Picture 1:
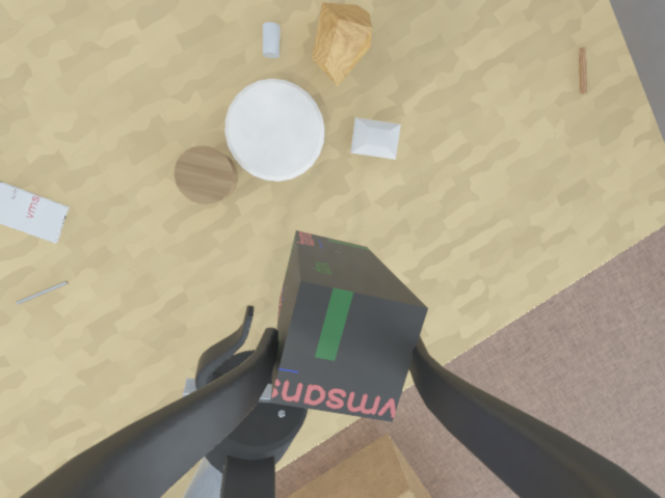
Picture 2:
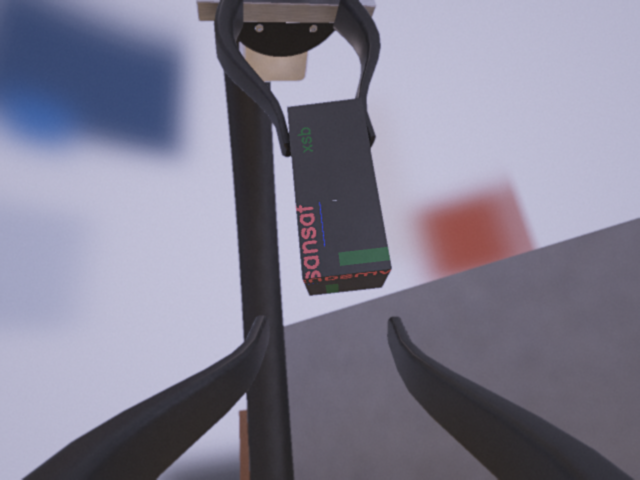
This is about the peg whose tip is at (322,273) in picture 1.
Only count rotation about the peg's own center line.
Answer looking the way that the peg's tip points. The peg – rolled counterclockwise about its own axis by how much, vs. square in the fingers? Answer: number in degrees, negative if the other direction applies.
-15
